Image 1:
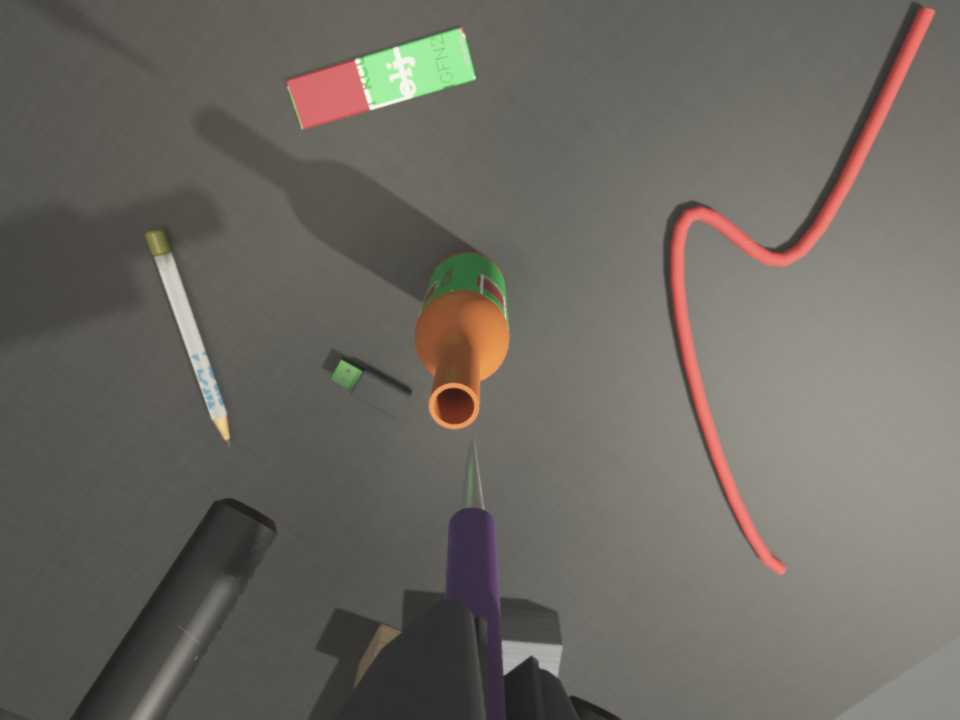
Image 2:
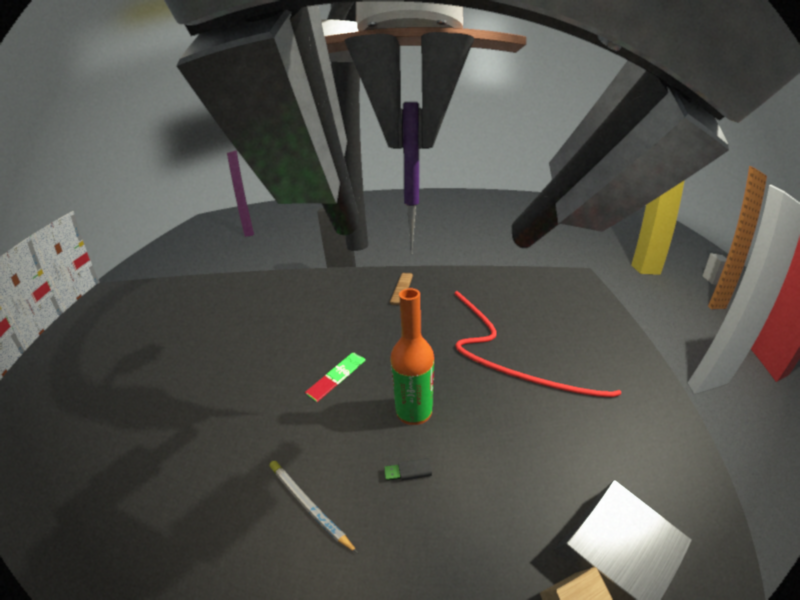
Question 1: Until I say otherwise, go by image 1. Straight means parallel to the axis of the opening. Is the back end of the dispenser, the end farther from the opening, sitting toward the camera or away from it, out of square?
Away from it
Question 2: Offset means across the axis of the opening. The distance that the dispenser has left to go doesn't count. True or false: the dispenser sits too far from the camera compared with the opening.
False
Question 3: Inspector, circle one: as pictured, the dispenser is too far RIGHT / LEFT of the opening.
Right
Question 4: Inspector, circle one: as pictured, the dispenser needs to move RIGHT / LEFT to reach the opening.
Left
